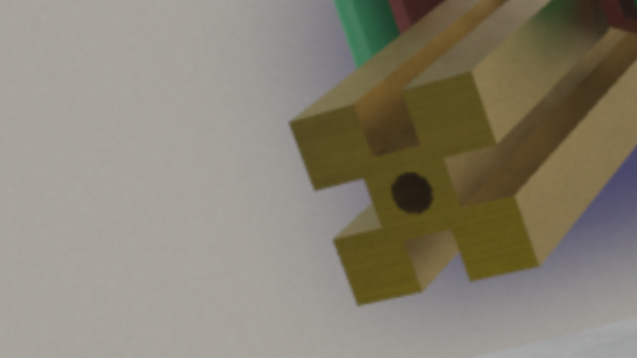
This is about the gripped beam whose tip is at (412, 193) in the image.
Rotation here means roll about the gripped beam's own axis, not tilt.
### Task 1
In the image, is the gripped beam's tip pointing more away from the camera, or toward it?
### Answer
toward
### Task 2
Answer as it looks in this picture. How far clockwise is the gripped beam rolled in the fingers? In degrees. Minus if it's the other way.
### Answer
16
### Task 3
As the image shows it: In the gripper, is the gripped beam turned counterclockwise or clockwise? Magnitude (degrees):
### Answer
clockwise, 16°
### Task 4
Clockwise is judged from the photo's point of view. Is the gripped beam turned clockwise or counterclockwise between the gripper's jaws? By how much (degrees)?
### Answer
clockwise, 16°
